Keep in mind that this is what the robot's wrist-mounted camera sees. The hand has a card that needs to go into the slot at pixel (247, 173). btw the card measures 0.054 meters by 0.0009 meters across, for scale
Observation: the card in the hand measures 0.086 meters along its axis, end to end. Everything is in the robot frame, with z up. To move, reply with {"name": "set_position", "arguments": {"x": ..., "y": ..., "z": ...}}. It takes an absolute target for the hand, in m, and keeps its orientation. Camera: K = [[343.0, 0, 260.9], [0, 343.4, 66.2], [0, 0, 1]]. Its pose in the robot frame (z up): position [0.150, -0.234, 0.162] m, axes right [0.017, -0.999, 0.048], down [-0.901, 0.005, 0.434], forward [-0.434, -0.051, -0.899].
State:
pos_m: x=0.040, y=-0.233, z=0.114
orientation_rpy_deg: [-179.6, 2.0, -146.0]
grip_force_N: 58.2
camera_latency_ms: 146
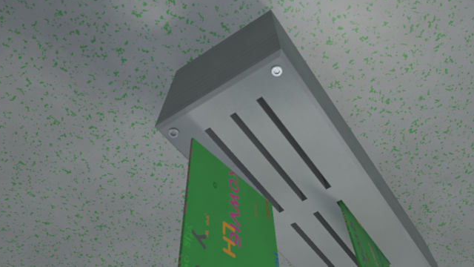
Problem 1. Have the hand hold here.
{"name": "set_position", "arguments": {"x": 0.040, "y": -0.233, "z": 0.114}}
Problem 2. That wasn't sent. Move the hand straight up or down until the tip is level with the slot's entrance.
{"name": "set_position", "arguments": {"x": 0.040, "y": -0.233, "z": 0.107}}
